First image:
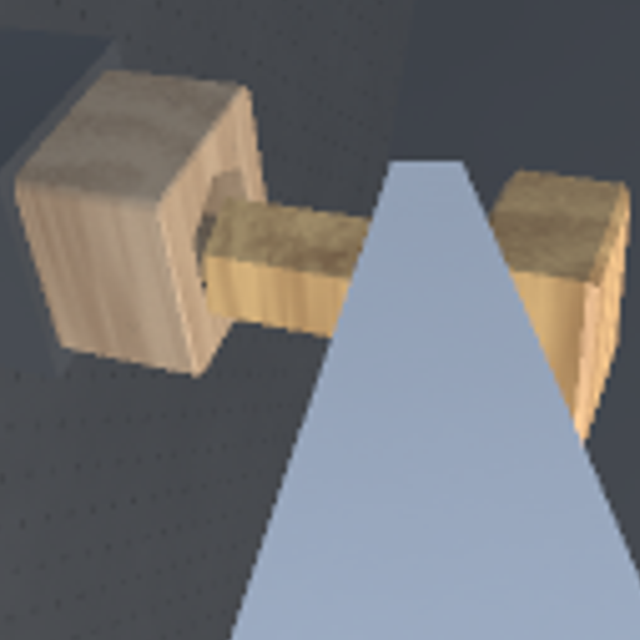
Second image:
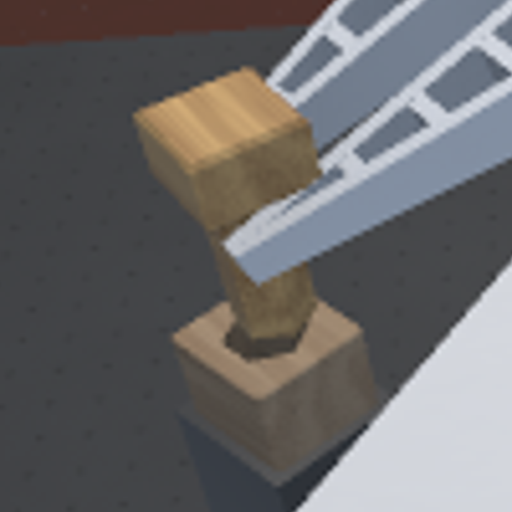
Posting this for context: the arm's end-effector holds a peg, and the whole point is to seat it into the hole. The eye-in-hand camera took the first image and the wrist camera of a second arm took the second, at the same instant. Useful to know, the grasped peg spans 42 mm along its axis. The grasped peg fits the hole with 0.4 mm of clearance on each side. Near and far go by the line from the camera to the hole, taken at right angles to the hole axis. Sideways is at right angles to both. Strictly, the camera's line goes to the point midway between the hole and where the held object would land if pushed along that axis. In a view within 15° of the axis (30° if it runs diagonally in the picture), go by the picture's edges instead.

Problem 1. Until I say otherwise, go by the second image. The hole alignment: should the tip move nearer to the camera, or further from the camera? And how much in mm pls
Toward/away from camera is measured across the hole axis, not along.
nearer, 2.1 mm

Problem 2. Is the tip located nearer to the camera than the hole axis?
no

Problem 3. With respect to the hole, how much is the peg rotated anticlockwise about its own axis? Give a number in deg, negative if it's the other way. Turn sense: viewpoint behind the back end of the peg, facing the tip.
-11

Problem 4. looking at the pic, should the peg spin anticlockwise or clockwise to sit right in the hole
anticlockwise

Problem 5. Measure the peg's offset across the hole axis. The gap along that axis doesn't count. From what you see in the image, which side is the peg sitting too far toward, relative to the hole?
The right

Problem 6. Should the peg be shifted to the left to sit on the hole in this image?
Yes
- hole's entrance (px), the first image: (223, 230)
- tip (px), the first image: (229, 255)
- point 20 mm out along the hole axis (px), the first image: (392, 258)
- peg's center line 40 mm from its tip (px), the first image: (589, 316)
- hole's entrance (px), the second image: (266, 332)
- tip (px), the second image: (276, 312)
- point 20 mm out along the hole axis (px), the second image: (240, 243)
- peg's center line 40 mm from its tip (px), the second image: (222, 124)
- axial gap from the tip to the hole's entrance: 2.1 mm
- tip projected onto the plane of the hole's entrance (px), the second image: (278, 321)
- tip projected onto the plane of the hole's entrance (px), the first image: (212, 252)
